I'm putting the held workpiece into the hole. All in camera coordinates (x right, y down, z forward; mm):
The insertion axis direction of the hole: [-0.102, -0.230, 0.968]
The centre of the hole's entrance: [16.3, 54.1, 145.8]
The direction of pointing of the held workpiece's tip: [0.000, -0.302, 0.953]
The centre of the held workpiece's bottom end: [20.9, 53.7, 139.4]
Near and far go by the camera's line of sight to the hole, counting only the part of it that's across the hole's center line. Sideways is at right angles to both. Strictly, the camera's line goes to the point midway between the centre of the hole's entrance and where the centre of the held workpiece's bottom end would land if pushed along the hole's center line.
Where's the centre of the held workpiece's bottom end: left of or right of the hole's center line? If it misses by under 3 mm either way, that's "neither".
Right

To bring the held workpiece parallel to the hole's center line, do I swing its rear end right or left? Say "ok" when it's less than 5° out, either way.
Right

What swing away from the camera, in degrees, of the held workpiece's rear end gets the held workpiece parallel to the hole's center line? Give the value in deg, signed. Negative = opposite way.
-2

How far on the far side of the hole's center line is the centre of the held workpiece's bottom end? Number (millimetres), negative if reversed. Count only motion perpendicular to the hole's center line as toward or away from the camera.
0
